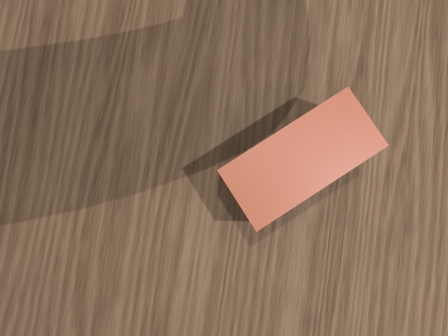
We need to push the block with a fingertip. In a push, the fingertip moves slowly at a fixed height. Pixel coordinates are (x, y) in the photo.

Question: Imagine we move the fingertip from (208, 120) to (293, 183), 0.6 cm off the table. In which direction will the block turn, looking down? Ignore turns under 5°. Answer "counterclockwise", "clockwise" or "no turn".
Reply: counterclockwise
